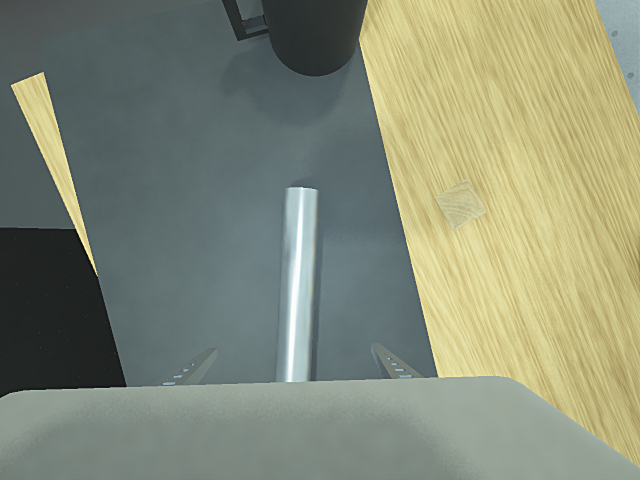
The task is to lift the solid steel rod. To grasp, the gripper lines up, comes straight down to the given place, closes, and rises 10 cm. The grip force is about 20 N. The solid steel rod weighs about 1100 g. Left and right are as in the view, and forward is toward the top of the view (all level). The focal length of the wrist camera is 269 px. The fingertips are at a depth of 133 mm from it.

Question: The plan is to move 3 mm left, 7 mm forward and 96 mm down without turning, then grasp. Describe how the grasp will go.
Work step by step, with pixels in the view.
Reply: Open fingertips: [253, 293] and [342, 291]
Their height above the table: 27 mm
Way in: clear.
The fingers overlap it by 5 mm from their tips.
They meet a corner or a slope.
That's too steep for friction to hold.
Answer: It slips out of the fingers as they lift.

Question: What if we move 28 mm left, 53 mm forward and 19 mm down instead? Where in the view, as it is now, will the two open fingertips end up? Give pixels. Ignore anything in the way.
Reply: [178, 243] and [315, 241]

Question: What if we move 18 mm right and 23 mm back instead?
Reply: [253, 396] and [405, 391]
